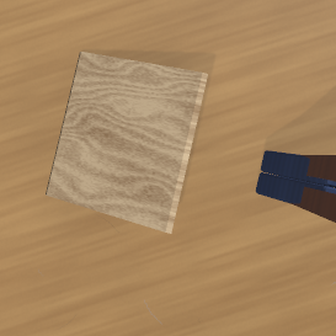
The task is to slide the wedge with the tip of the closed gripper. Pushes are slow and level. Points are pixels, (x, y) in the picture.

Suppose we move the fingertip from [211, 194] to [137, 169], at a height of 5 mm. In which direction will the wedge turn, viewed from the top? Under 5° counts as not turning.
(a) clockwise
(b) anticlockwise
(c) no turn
a
